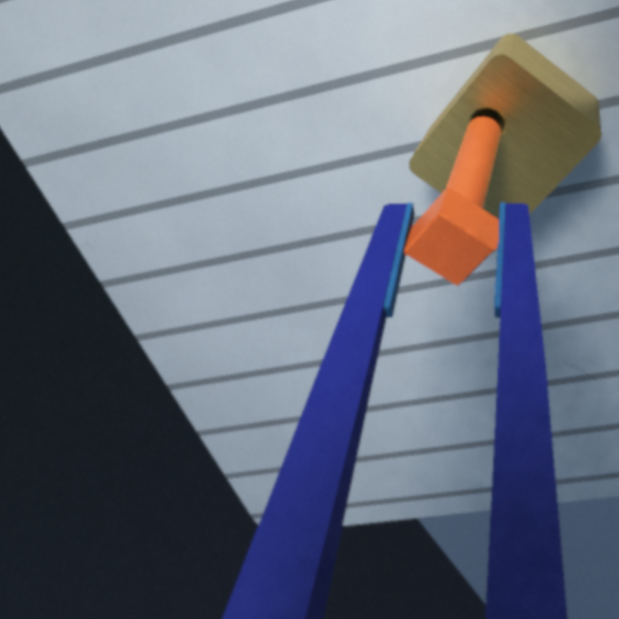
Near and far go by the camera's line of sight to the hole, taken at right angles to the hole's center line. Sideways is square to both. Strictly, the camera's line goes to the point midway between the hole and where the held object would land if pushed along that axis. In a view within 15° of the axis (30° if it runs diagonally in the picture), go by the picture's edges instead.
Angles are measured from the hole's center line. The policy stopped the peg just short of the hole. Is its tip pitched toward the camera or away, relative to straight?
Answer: Its tip is pitched toward the camera.
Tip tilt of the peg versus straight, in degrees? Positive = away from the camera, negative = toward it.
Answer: -6°
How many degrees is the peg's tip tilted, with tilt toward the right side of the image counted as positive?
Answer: -2°
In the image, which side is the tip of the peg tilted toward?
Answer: Left
